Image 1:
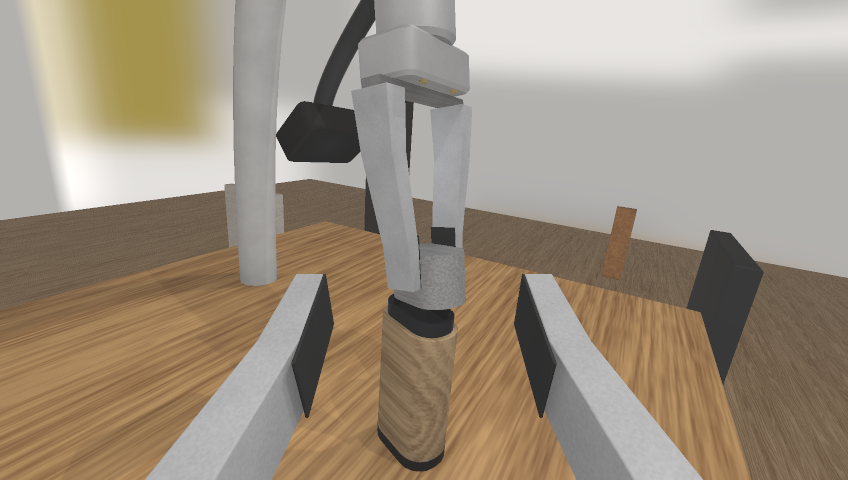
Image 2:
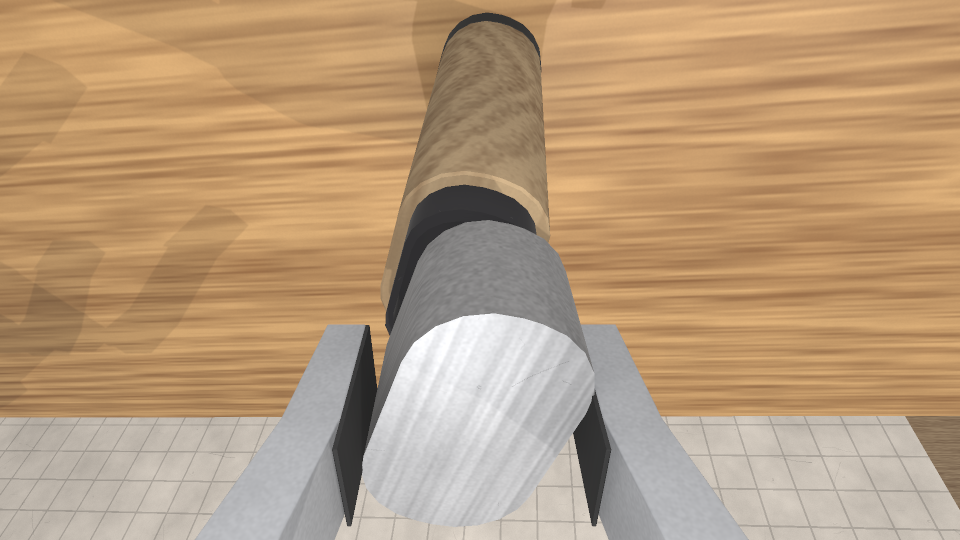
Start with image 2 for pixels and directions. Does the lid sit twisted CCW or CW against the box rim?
It sits twisted 4° CW.
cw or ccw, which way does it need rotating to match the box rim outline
ccw
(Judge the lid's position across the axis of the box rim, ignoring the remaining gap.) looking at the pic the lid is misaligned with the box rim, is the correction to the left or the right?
to the left
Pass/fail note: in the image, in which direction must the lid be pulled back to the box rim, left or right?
Left
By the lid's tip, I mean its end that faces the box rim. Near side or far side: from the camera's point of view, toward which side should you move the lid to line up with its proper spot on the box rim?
Near side
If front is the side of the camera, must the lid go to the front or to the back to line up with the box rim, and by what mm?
To the front, 3.1 mm.
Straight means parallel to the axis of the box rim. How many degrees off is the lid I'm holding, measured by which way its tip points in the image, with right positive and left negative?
-3°
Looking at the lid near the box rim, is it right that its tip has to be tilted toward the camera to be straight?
Yes
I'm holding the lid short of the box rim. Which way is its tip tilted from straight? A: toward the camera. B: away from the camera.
B
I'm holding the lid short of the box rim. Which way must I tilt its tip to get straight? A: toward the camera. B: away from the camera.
A
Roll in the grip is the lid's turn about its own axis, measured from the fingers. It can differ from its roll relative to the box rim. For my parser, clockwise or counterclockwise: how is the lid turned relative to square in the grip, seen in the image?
clockwise
